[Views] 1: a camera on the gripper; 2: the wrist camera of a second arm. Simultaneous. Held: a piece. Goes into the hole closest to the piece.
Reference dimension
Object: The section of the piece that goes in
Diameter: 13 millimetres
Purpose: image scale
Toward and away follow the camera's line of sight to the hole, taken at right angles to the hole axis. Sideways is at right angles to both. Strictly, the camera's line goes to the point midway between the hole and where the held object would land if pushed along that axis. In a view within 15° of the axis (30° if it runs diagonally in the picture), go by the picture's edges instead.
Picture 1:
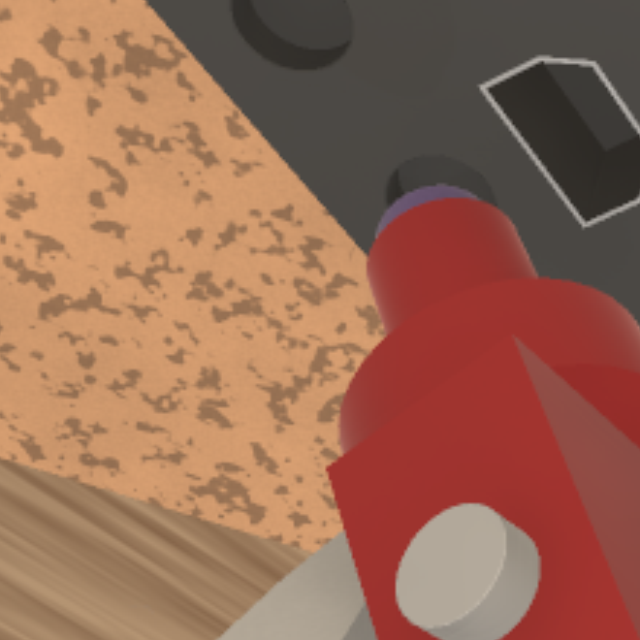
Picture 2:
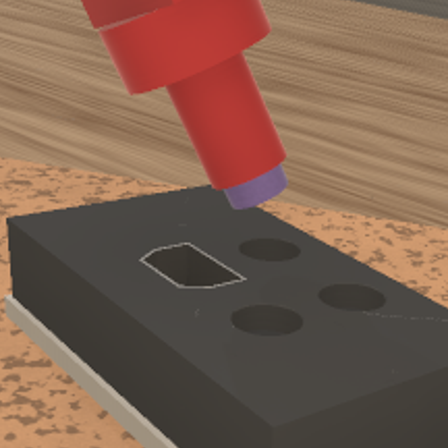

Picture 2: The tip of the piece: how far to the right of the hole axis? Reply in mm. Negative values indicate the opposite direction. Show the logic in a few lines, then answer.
Tip at (260, 195), hole at (269, 248)
Gap along the axis ≈ 14.3 mm
Pushed straight in, it lands at (257, 258)
Its miss has a component of 11.8 px left
Scale that way ≈ 4.6 px/mm
Offset = 11.8 / 4.6 = 2.6 mm
=> -2.6
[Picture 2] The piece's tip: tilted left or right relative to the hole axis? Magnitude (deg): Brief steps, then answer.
Tip at (260, 195)
30 mm back along its center line: (198, 57)
If it were straight, that would be at (267, 47)
The difference has a component of 68.8 px left
At about 5.17 px/mm, that's 68.8 / 5.17 = 13.3 mm
Its tail end leans asin(13.3 / 30) = 26° that way, so its tip points right
=> Right, 26°
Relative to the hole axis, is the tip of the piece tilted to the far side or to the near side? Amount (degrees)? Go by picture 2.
Near side, 2°
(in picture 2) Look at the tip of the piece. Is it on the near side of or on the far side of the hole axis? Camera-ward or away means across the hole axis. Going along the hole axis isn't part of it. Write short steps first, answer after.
Picture 2: tip at (260, 195), hole at (269, 248)
Picture 1: tip at (433, 230), hole at (440, 203)
Let g be the gap along the axis, d the offset away from picture 2's camera, and s the offset to the right in picture 2
s ≈ -2.6 mm
In picture 2 it looks 11.0 mm out along the axis: 0.93 g + 0.37 d = 11.0
In picture 1 it looks 3.1 mm out along the axis: 0.59 g + 0.76 d + 0.27 s = 3.1
Solving: g = 14.2 mm, d = -6.0 mm
=> Near side
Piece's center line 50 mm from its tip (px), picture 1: (562, 555)
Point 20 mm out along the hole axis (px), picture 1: (398, 298)
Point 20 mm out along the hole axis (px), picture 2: (274, 160)
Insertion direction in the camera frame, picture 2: [-0.08, 0.88, 0.46]
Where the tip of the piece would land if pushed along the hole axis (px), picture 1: (461, 165)
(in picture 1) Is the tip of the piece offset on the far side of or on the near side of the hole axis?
Near side
